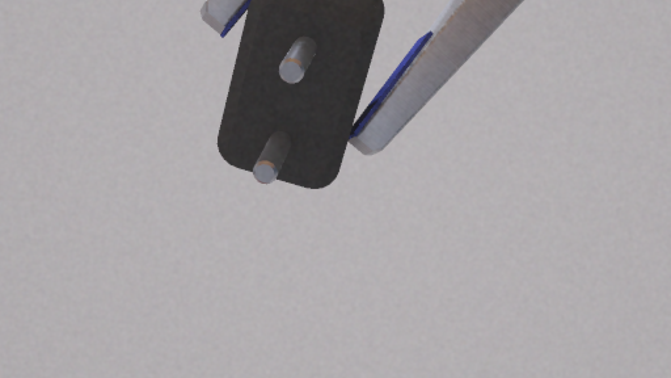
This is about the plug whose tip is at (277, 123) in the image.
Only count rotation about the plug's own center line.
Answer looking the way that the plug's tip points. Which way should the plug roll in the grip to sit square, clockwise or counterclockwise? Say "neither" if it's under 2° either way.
counterclockwise

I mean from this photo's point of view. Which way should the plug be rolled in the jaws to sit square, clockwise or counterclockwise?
clockwise

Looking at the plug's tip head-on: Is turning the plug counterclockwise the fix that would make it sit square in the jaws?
no

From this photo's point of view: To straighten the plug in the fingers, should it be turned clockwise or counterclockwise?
clockwise
